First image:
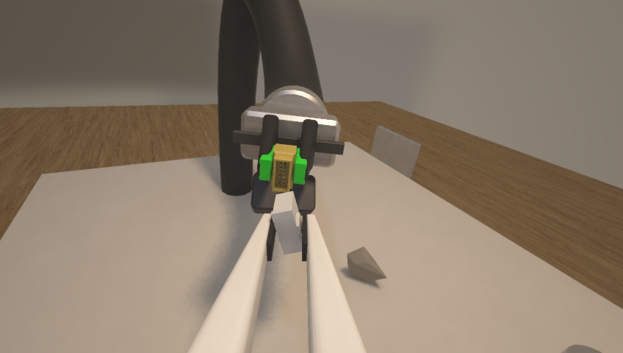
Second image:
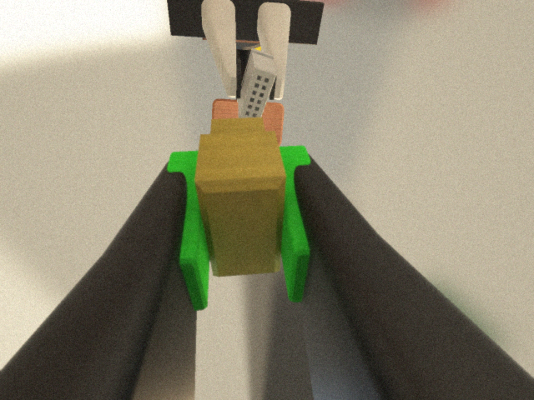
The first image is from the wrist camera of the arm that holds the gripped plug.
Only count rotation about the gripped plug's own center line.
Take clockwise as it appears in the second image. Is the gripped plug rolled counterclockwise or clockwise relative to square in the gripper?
clockwise
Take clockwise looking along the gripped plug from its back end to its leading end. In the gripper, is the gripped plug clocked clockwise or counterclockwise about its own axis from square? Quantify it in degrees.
counterclockwise, 14 deg
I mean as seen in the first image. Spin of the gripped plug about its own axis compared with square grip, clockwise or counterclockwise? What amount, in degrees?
counterclockwise, 14 deg
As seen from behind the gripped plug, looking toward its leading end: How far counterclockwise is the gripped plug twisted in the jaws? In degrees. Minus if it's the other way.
14
